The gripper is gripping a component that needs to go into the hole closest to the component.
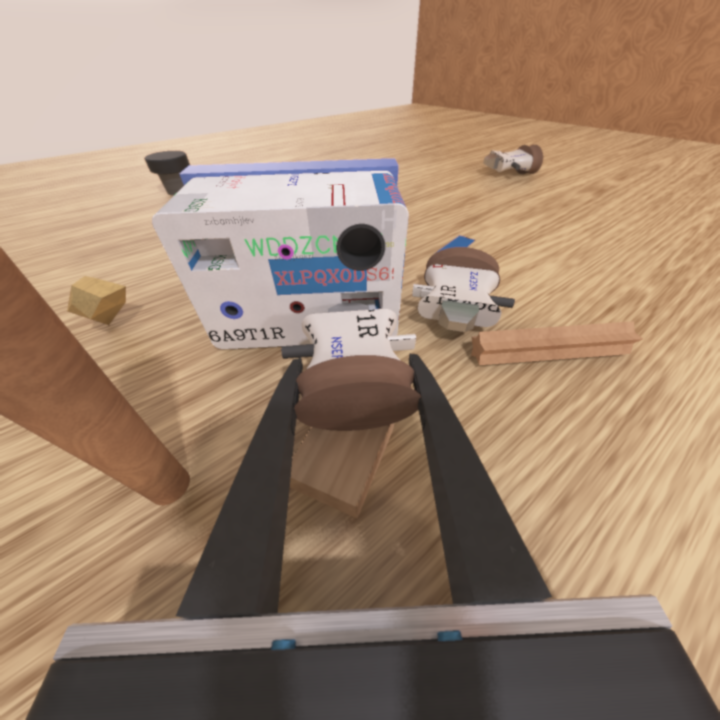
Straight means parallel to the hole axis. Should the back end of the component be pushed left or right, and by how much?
Left, 2°
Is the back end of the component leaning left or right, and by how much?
Right, 2°
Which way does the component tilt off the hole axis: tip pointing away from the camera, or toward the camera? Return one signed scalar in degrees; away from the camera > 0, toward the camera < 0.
0
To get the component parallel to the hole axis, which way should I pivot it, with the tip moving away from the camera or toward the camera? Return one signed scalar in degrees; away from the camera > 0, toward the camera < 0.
0
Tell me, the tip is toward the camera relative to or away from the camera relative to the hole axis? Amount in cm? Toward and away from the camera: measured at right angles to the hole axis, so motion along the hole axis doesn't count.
Toward, 0.1 cm
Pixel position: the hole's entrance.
(361, 304)
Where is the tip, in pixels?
(347, 307)
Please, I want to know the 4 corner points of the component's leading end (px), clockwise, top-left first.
(338, 303), (356, 302), (357, 311), (339, 313)
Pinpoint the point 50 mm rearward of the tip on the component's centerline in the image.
(355, 382)
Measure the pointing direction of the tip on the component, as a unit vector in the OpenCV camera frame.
[-0.09, -0.72, 0.69]
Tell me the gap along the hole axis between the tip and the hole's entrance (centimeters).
0.3 cm
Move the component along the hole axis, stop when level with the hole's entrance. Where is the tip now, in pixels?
(347, 304)
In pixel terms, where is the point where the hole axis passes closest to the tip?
(362, 307)
